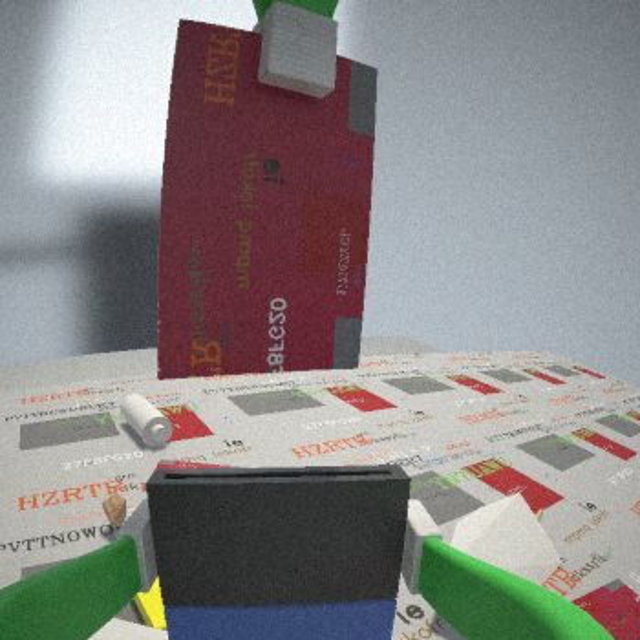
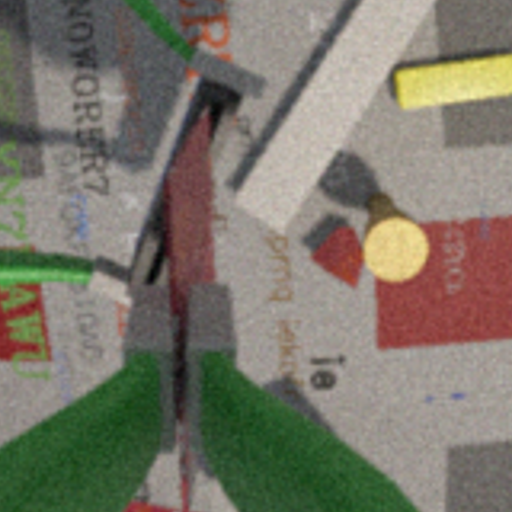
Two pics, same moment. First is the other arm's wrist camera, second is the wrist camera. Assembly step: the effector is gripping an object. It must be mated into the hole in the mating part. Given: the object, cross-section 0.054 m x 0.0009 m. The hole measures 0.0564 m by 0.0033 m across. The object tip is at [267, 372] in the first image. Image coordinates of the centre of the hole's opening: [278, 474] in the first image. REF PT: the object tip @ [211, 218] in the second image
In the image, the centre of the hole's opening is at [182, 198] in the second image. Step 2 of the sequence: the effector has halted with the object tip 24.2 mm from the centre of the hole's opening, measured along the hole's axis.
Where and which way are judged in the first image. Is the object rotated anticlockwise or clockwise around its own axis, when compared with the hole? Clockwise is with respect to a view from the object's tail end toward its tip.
Anticlockwise
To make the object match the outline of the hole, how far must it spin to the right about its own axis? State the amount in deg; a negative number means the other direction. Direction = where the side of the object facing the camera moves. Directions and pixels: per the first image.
-24
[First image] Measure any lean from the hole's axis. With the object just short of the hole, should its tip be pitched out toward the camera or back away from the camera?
Out toward the camera
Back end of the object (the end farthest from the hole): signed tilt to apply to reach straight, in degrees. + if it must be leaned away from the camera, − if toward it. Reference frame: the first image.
5°
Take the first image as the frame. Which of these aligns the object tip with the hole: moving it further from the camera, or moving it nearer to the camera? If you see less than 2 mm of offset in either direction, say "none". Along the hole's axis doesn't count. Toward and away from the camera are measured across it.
Nearer
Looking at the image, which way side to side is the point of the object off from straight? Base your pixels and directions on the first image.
Left
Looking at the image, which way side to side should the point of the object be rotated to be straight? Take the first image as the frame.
Right
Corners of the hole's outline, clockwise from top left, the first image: [166, 473], [388, 469], [392, 473], [164, 478]
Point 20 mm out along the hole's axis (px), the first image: [278, 393]
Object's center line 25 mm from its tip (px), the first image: [272, 270]
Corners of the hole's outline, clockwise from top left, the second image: [214, 99], [226, 104], [152, 292], [141, 288]
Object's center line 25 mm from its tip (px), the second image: [204, 247]
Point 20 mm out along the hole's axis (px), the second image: [183, 214]
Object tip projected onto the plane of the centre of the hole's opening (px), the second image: [207, 198]
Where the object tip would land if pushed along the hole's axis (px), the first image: [268, 466]
